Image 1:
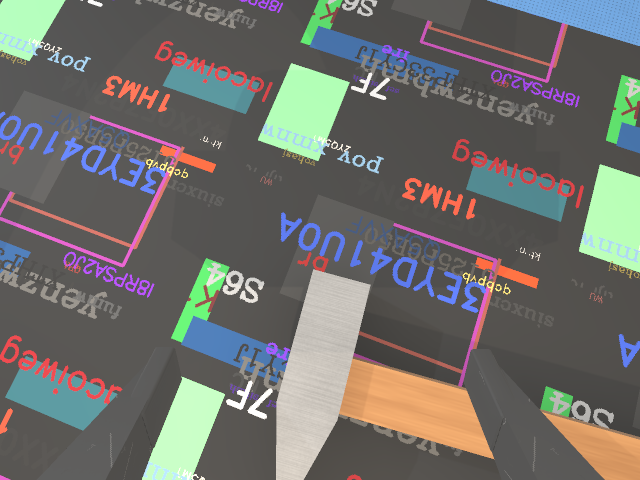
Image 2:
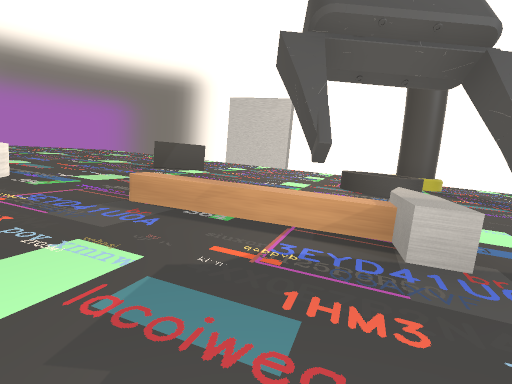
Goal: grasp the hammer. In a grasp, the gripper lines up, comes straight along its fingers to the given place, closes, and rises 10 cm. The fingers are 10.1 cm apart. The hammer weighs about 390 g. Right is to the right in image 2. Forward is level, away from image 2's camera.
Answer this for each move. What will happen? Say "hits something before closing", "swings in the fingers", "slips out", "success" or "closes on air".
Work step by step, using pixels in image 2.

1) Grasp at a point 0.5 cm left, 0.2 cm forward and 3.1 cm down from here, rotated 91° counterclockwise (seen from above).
Open fingertips: [480, 254] and [368, 202]
Their height above the table: 1.2 cm
Way in: clear.
The fingers overlap it by 1.9 cm from their tips.
Width at the pads: 6.7 cm
Once gripped, the pads press on it about 20° from head-on.
Weight: about 390 g
Center of mass: [397, 217]
The pads can hold that.
Answer: success
